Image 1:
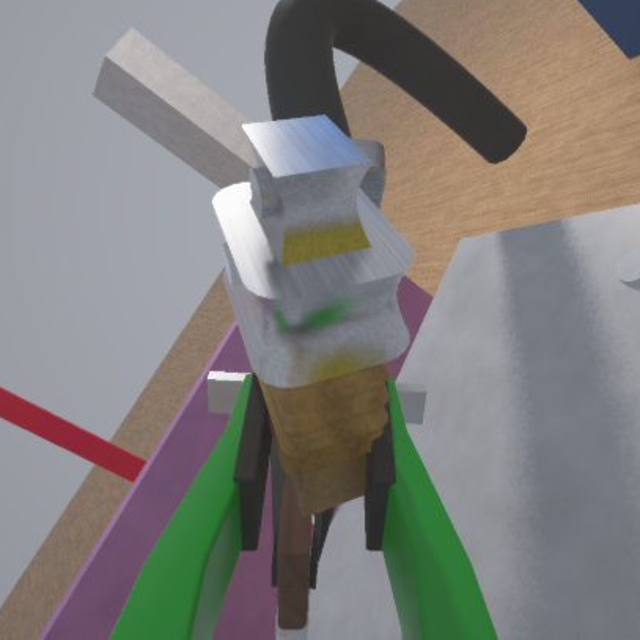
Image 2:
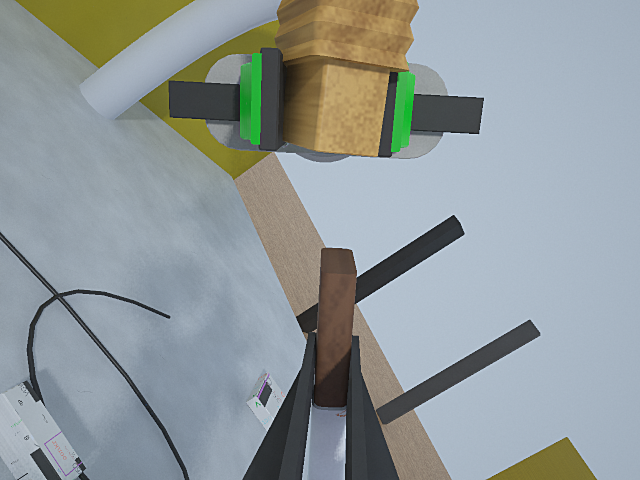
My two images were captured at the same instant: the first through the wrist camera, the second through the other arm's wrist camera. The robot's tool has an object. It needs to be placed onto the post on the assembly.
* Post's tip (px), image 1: (296, 513)
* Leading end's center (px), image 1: (316, 455)
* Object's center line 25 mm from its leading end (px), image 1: (313, 388)
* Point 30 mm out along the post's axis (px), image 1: (298, 445)
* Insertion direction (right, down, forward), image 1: [-0.08, 0.88, 0.46]
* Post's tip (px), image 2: (337, 259)
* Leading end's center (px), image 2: (325, 148)
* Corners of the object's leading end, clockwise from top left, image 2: (279, 140), (332, 145), (379, 157), (315, 151)
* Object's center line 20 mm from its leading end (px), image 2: (333, 71)
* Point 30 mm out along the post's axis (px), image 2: (344, 152)
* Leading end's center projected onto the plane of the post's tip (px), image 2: (319, 254)
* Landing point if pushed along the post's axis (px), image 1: (313, 525)
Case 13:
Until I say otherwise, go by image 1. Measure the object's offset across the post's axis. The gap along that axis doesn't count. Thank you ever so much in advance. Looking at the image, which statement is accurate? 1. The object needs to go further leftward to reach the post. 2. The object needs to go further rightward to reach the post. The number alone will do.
1
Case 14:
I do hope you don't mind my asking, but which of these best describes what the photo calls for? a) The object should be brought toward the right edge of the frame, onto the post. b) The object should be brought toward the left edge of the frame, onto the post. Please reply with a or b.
b
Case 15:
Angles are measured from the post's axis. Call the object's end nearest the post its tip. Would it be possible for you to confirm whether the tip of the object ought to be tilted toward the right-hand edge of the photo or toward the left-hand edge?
It ought to be tilted toward the left-hand edge.
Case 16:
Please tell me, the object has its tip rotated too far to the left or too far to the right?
Too far to the right.
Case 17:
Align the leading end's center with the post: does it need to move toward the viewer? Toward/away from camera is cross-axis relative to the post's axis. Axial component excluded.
No
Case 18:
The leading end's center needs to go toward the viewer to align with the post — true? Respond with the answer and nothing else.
No
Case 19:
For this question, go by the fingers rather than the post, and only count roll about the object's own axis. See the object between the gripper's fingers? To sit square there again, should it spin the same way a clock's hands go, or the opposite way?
It should spin the same way as a clock's hands, by 20°.
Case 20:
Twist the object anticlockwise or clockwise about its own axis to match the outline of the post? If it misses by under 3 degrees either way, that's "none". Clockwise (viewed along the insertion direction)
Clockwise
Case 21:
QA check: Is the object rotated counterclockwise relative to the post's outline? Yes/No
Yes
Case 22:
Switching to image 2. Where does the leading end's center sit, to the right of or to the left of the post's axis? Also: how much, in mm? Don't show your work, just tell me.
5.4 mm left
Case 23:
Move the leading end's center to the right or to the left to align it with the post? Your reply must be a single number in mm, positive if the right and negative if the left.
5.4
